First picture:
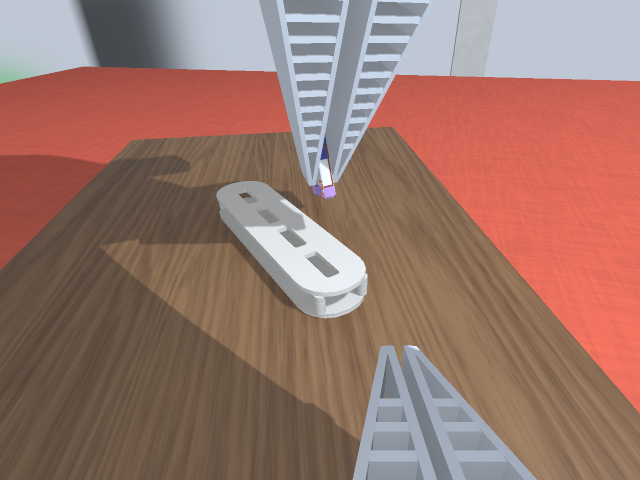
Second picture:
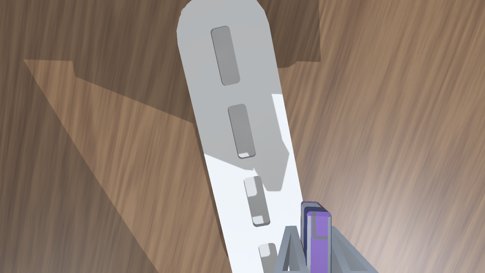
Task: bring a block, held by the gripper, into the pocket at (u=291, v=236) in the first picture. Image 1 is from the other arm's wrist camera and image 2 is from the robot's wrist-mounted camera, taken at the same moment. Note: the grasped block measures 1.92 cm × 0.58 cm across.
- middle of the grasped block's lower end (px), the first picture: (324, 195)
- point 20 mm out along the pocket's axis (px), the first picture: (288, 200)
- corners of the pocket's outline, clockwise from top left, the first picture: (276, 229), (288, 226), (307, 243), (295, 248)
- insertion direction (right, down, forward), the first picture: [0.02, 0.84, 0.54]
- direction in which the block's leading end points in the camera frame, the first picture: [0.18, 0.94, 0.30]
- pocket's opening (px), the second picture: (257, 201)
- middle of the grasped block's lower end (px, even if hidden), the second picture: (309, 231)
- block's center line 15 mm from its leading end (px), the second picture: (313, 241)
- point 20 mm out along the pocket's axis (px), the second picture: (255, 225)
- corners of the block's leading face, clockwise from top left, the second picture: (303, 203), (315, 204), (315, 259), (303, 258)
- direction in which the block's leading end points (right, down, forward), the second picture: [0.11, 0.11, 0.99]
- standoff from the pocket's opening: 19.9 mm
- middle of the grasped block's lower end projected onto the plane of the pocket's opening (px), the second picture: (302, 206)
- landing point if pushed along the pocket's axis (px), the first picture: (325, 231)

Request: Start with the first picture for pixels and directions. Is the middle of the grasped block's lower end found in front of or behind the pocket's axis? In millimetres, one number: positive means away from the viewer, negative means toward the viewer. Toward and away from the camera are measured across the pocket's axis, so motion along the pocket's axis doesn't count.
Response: +3.6

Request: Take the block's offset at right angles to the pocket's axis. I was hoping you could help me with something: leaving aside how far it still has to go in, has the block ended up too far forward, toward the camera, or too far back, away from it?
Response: back

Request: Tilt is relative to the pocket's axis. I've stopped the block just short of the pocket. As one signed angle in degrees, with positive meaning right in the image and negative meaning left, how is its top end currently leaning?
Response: -9°

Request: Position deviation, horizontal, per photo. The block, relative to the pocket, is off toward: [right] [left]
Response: Right

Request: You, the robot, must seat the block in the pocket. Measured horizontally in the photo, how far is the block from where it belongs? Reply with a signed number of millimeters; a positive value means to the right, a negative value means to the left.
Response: +16.9 mm

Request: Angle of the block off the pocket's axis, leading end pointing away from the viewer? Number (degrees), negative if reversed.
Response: -15

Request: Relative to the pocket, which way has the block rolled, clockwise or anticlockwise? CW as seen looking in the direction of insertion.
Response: clockwise

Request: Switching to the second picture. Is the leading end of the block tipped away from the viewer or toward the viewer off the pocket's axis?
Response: away

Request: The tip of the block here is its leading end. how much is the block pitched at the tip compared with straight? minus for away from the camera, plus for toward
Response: -17°
